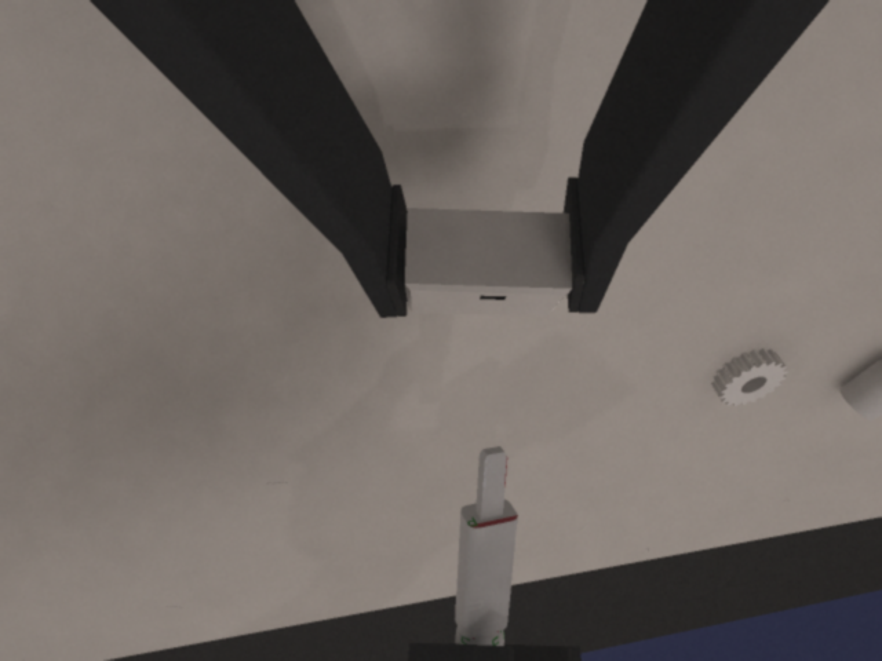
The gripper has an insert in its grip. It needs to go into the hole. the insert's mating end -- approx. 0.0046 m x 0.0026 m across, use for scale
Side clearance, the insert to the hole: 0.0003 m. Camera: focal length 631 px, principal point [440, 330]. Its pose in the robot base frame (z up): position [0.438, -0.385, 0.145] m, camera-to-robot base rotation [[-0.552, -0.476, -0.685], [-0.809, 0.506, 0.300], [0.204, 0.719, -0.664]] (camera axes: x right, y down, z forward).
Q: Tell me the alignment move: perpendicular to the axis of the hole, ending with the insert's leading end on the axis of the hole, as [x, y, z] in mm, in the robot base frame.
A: [-3.4, 1.9, -2.5]

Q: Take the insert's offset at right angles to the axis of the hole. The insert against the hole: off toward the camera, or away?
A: toward the camera

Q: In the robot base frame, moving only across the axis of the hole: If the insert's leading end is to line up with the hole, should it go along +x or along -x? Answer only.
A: -x

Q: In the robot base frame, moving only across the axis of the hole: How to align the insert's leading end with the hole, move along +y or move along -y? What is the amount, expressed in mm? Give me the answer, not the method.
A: 1.9 mm +y

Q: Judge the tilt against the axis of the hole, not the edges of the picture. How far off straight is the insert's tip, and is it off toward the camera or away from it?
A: 34°, toward the camera

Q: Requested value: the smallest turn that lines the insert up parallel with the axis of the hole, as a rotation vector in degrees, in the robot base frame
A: [19, 27, -8]

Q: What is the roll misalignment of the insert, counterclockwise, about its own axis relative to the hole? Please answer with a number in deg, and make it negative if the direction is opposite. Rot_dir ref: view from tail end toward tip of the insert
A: -19

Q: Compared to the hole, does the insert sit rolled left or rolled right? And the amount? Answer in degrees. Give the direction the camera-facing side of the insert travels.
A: 19° right

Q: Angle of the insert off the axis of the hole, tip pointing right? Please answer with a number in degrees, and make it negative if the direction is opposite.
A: 3

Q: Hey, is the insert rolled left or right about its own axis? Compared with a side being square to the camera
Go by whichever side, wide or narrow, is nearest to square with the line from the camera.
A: right

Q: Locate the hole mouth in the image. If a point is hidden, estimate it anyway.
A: [492, 297]

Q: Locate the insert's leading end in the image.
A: [493, 450]

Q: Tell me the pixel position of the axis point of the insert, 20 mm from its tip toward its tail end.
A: [487, 535]

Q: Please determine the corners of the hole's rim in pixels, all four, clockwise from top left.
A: [480, 295], [506, 296], [504, 300], [479, 299]

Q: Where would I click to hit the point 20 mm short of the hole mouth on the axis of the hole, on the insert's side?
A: [491, 397]

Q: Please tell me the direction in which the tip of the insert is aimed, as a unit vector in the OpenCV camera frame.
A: [0.03, -0.91, -0.40]

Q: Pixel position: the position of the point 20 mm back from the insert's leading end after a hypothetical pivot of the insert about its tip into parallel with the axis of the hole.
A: [492, 564]

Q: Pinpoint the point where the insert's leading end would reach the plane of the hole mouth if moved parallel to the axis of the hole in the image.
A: [495, 292]
